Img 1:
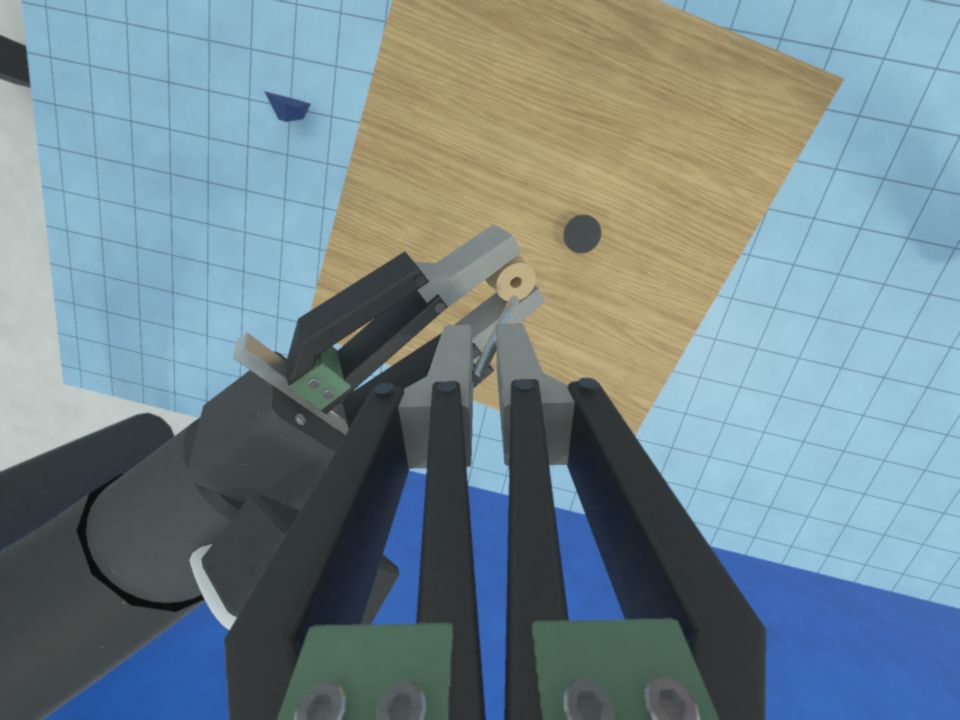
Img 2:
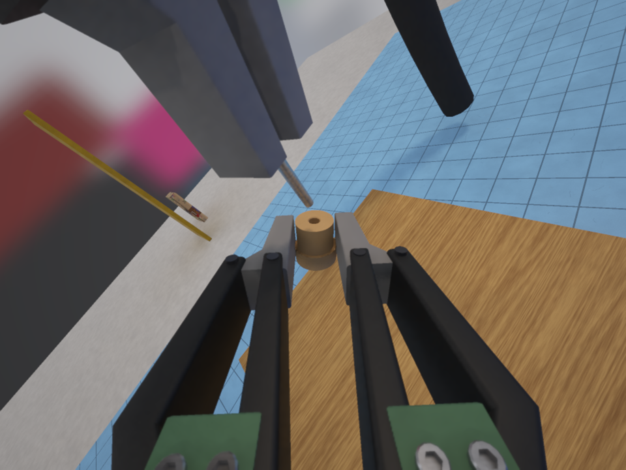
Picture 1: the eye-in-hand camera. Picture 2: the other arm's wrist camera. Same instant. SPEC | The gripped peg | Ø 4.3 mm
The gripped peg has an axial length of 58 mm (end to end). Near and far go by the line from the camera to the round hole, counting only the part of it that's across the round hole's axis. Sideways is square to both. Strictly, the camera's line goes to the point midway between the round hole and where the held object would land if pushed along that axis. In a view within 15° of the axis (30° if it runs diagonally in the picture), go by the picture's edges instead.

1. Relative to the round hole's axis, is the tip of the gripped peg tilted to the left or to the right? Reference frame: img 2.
right

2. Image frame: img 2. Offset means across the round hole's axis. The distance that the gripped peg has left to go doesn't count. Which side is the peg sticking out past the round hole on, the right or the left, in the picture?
left

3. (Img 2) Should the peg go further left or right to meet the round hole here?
right

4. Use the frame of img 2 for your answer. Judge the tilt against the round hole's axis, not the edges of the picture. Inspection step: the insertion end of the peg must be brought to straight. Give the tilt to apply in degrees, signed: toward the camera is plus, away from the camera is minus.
28.2°

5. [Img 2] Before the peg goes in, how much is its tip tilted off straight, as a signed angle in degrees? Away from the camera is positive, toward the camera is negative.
+28.2°

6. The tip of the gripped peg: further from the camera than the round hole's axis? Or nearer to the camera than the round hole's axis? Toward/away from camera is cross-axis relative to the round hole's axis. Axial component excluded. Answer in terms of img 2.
nearer

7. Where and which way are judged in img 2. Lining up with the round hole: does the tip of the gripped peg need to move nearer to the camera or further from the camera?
further
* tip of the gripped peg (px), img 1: [514, 299]
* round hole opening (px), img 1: [516, 283]
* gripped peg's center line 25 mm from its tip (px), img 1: [500, 327]
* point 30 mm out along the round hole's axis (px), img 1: [543, 316]
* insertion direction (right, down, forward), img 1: [-0.28, -0.60, 0.75]
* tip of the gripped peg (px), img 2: [309, 203]
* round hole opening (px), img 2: [314, 220]
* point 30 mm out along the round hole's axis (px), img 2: [311, 160]
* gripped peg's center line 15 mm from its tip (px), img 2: [296, 184]
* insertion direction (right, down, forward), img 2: [0.05, 0.80, 0.60]
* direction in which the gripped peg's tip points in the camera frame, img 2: [0.33, 0.38, 0.86]
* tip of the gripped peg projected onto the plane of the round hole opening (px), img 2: [310, 226]
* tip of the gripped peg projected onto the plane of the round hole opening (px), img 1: [504, 286]

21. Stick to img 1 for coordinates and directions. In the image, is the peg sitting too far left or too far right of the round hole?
Left

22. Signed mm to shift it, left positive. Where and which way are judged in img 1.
-5.0 mm
